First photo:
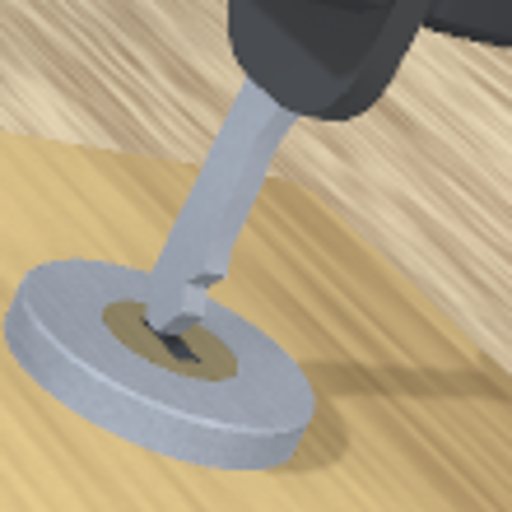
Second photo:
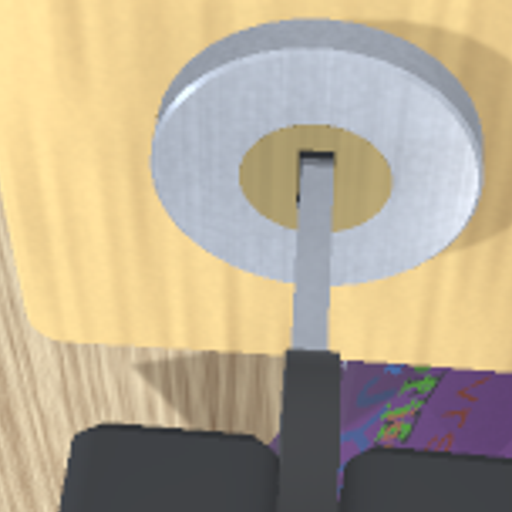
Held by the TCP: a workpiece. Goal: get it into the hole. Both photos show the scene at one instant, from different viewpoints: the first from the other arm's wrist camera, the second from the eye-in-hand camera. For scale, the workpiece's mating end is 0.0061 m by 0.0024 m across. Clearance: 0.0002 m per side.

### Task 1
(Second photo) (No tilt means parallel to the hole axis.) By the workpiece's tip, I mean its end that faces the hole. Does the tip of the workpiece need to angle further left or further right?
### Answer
Further right
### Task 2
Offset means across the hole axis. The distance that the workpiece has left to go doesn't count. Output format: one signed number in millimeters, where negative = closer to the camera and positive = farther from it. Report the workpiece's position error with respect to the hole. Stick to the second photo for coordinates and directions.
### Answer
-2
